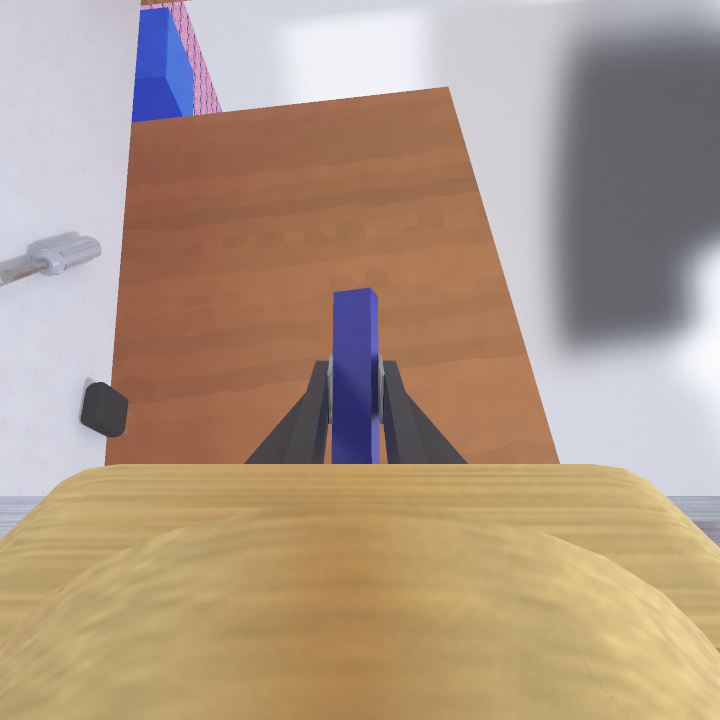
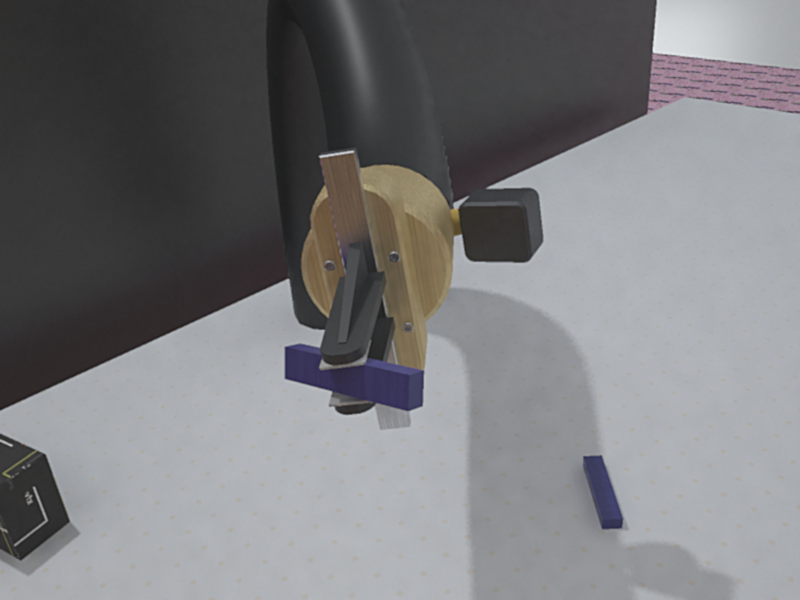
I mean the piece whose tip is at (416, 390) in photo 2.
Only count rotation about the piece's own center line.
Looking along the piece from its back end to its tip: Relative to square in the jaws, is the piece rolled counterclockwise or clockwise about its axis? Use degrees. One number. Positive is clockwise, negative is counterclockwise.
-19
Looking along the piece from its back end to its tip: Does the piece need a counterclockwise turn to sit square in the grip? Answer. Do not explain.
no
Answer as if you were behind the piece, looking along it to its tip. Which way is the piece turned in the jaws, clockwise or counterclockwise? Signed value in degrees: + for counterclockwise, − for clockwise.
19
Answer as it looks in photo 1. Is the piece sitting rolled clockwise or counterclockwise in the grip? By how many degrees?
19 degrees counterclockwise
